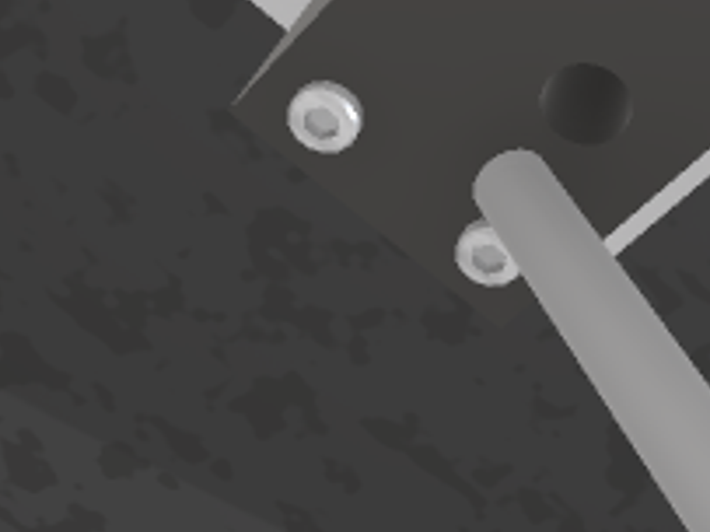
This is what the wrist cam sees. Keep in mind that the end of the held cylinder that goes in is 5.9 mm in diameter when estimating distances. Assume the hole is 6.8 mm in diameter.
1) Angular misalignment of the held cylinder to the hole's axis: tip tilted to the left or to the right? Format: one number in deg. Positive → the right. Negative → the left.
-33
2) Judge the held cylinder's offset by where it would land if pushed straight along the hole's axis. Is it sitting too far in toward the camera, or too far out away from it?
Too far out away from it
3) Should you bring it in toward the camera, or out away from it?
In toward the camera
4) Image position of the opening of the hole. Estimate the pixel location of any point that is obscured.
[586, 104]
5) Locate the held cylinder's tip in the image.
[510, 182]
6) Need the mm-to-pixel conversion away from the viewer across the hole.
11.9
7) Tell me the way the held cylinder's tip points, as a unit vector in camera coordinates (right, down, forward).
[-0.45, -0.51, 0.73]
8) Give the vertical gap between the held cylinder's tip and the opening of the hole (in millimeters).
2
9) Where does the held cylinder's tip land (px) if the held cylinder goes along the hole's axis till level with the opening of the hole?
[514, 171]
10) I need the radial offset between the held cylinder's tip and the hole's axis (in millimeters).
8
